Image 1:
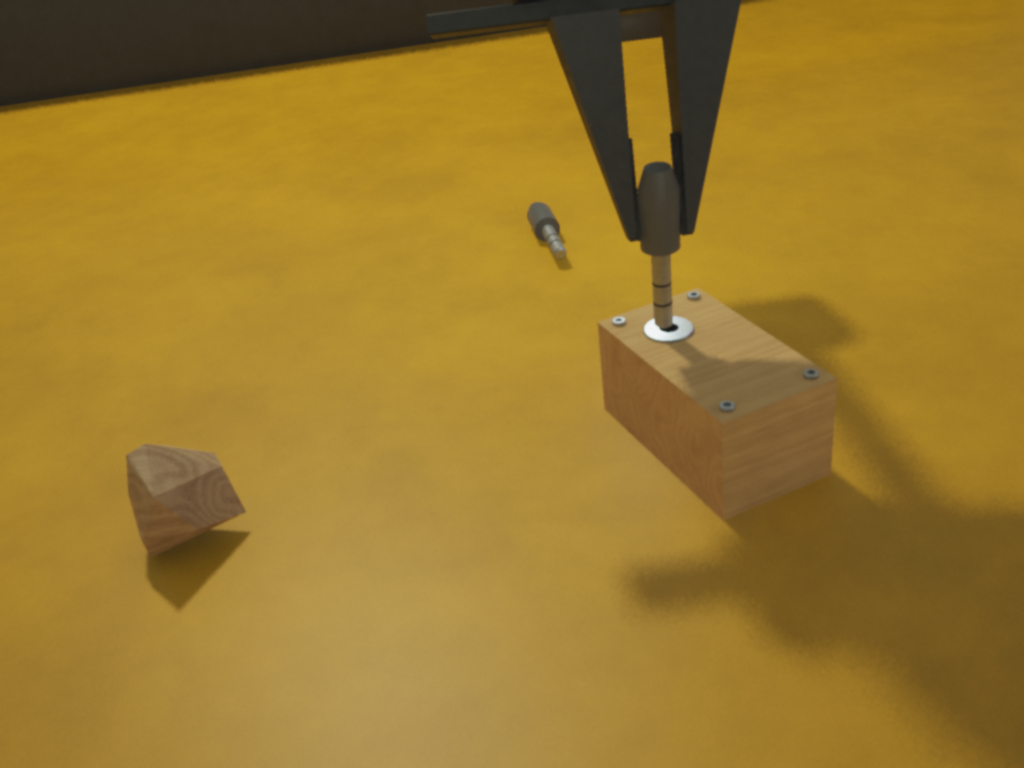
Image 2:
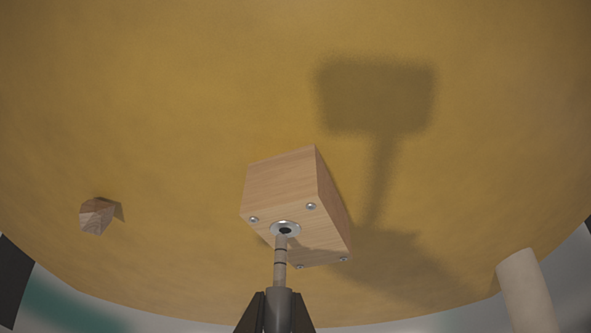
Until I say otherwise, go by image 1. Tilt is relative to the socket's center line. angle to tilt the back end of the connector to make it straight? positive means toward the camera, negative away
-3°

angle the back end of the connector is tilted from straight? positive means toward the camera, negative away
+3°

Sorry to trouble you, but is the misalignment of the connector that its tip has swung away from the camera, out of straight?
Yes

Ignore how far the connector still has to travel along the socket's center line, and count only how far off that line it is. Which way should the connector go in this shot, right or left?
It should go right.

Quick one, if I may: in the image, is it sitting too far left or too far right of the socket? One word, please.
left

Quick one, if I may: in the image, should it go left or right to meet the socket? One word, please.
right

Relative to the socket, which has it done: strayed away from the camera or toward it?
toward

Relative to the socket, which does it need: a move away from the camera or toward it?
away

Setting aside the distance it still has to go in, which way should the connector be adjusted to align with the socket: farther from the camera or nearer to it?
Farther
